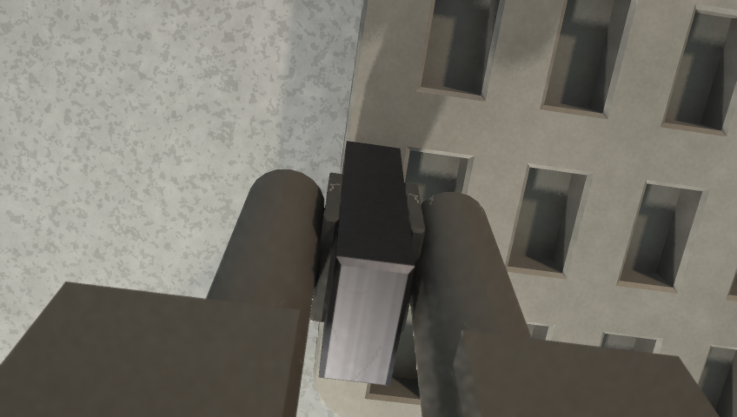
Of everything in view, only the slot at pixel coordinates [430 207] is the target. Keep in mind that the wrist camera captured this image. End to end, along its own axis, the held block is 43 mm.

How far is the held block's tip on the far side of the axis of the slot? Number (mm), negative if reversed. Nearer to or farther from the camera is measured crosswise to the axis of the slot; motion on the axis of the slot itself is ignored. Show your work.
Leading end at (365, 190), slot at (430, 207)
Gap along the axis ≈ 2.8 mm
Pushed straight in, it lands at (365, 186)
Its miss has a component of 35.5 px closer to the camera
Scale that way ≈ 4.97 px/mm
Offset = 35.5 / 4.97 = 7.1 mm
Final answer: -7.1

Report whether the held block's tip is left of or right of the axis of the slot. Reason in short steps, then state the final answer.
Leading end at (365, 190), slot at (430, 207)
Gap along the axis ≈ 2.8 mm
Pushed straight in, it lands at (365, 186)
Its miss has a component of 58.4 px left
Scale that way ≈ 5.19 px/mm
Offset = 58.4 / 5.19 = 11.3 mm
Final answer: left

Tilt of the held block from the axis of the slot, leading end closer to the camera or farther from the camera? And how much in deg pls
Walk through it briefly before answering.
If it were straight, the held block would be seen about 16° from end-on
It's seen about 24° from end-on
Its tail end leans 24 - 16 = 8° farther from the camera, so its leading end points closer to the camera
Final answer: 8° closer
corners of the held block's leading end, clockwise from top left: (350, 143), (395, 150), (380, 234), (338, 228)
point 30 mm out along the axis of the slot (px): (453, 265)
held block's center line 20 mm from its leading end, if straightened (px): (368, 224)
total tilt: 9°
